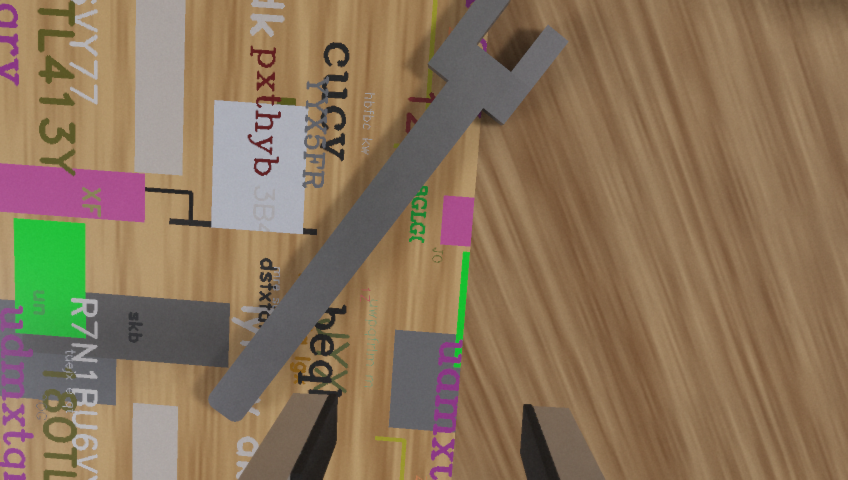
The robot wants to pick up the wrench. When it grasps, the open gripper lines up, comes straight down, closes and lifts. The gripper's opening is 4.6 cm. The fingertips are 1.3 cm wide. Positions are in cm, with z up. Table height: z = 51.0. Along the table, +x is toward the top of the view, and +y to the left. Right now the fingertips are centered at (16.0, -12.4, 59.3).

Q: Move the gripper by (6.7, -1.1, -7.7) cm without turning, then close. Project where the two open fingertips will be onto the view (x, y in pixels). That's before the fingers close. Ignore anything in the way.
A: (401, 152) and (528, 157)

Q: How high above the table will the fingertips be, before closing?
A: 0.6 cm

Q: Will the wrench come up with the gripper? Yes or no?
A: No
